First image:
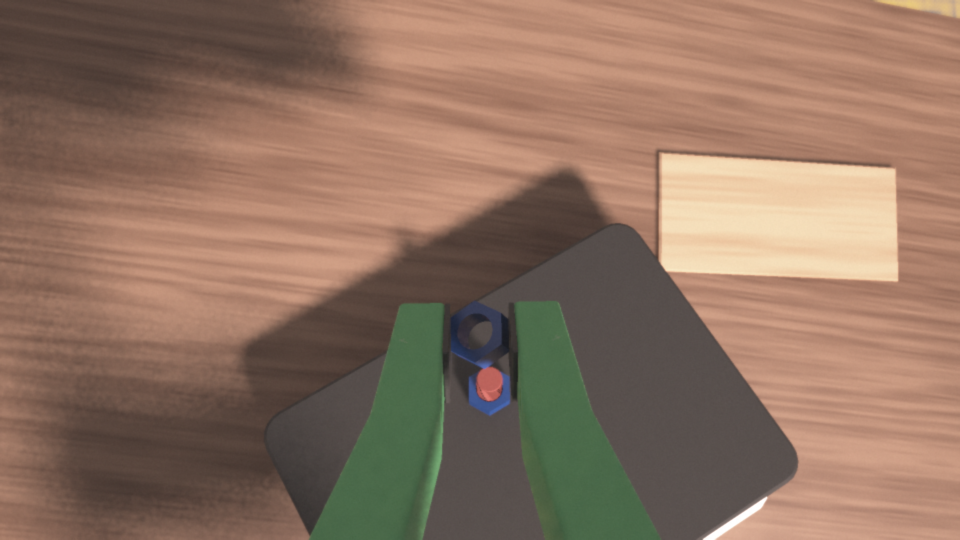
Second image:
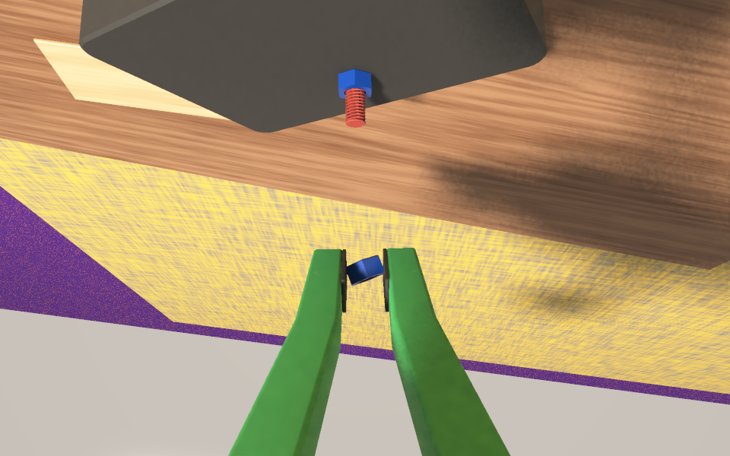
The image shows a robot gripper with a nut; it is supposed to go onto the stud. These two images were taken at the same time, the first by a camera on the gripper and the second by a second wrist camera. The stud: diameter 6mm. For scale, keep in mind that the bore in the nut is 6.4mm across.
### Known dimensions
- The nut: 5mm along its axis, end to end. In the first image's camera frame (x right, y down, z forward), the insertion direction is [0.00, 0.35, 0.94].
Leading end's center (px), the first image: (485, 338)
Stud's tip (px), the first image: (489, 379)
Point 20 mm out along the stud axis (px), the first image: (490, 356)
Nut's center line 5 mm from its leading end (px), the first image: (475, 331)
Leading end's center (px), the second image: (361, 261)
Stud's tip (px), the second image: (355, 124)
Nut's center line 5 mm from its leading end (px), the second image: (368, 278)
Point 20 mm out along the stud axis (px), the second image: (356, 190)
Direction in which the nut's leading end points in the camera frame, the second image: [-0.36, -0.92, 0.17]
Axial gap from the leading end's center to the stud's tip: 41.0 mm
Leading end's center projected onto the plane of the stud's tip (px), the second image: (359, 121)
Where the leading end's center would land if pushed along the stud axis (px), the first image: (484, 388)

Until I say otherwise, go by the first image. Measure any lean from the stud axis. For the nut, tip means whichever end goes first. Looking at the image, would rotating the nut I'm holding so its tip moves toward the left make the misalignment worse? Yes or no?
No

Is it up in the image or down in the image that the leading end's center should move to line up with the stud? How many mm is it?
Up, 2.2 mm

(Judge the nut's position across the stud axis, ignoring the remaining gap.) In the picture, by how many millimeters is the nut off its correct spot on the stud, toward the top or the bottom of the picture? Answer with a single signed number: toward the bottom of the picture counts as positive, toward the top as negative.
+2.2 mm
